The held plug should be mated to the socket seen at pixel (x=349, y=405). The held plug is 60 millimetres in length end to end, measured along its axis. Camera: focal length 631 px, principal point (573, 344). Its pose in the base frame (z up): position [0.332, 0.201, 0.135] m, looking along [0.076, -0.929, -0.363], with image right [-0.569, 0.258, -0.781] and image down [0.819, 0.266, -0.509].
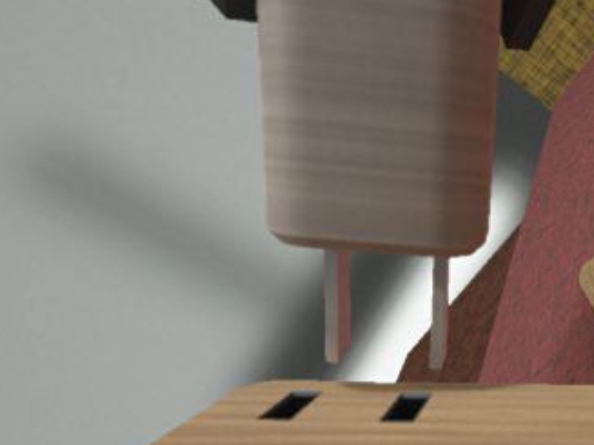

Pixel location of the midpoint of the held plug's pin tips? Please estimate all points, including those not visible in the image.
(388, 360)

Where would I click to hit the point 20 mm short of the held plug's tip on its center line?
(390, 204)

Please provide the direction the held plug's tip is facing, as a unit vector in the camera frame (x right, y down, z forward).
[-0.09, 0.96, 0.27]

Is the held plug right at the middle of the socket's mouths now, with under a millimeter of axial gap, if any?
Yes

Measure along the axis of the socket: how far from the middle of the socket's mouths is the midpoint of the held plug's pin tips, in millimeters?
0.7 mm

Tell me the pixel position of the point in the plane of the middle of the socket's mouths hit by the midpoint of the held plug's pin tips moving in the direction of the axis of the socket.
(389, 365)

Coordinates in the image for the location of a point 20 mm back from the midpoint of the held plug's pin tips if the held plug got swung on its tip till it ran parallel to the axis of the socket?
(377, 203)

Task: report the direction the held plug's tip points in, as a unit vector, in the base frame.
[0.86, -0.02, -0.51]

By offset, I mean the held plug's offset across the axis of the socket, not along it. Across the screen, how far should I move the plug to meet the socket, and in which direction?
4.9 mm to the left

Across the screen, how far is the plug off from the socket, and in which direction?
4.9 mm to the right

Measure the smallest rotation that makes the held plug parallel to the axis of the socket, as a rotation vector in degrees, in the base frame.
[1, 5, 1]

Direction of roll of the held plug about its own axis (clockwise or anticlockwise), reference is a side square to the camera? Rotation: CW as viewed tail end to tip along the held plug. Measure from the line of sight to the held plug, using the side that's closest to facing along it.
Clockwise

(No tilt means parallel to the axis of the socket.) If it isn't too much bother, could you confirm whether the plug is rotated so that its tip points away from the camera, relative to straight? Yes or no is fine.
Yes

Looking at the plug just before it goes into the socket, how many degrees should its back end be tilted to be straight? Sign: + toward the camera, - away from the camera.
-2°

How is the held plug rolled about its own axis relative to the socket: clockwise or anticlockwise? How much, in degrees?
7 deg anticlockwise

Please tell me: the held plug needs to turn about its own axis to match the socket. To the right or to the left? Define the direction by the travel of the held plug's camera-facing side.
Left

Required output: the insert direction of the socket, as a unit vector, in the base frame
[0.81, 0.00, -0.58]

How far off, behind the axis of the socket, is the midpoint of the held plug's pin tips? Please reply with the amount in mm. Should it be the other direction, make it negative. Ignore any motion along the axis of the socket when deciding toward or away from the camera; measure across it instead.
13.6

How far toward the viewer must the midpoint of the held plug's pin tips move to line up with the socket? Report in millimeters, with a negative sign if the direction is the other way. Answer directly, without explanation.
13.6
